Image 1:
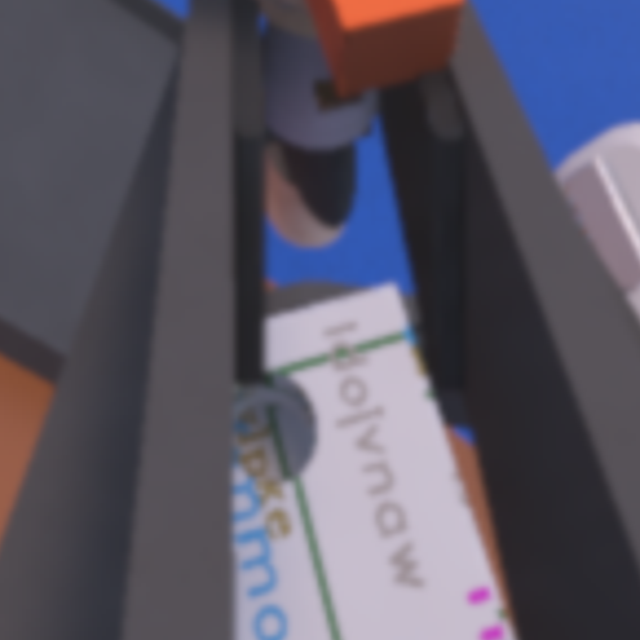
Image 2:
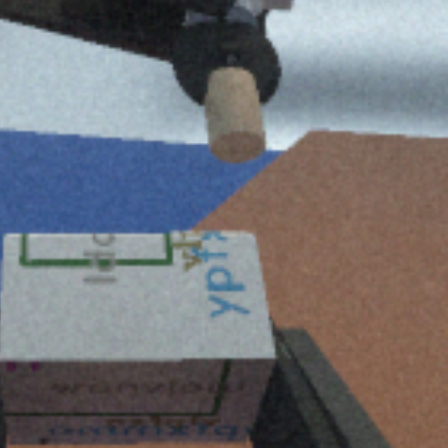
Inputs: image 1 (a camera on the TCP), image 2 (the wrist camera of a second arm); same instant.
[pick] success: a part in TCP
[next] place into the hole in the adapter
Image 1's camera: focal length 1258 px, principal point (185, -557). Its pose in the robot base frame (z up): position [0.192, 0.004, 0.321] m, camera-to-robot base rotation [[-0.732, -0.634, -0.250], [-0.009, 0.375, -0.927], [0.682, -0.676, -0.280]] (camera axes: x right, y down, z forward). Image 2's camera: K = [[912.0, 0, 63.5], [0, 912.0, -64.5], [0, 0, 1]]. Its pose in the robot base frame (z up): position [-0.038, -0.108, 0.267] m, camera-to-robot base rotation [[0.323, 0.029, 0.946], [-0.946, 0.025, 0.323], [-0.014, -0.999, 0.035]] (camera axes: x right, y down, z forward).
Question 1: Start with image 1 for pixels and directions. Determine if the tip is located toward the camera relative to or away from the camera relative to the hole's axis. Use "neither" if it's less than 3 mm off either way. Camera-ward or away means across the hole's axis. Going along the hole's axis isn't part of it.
Away
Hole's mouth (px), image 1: (271, 426)
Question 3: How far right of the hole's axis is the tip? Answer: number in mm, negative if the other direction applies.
2
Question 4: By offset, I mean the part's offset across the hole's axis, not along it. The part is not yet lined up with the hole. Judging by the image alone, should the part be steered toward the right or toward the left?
Toward the left
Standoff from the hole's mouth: 19 mm
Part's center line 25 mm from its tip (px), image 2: (220, 22)
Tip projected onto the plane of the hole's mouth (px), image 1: (301, 286)
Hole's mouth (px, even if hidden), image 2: (167, 294)
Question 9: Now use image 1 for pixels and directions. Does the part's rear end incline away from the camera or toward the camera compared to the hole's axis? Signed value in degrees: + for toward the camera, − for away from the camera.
-1
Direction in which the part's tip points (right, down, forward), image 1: [0.03, 0.83, 0.56]
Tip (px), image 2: (238, 147)
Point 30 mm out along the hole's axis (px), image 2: (151, 116)
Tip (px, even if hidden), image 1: (307, 205)
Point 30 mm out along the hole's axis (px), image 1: (278, 302)
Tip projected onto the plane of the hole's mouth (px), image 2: (258, 269)
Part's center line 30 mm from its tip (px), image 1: (317, 41)
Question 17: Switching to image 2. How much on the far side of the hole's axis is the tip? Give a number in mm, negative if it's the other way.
-5
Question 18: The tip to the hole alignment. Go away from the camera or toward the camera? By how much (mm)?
Away, 5 mm
